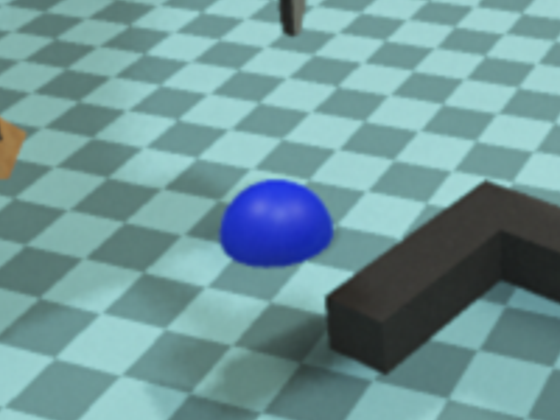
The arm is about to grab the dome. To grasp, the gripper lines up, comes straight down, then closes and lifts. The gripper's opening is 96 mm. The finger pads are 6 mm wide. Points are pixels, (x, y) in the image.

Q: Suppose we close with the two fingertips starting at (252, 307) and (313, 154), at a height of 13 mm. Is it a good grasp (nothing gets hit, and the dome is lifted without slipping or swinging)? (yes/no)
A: no
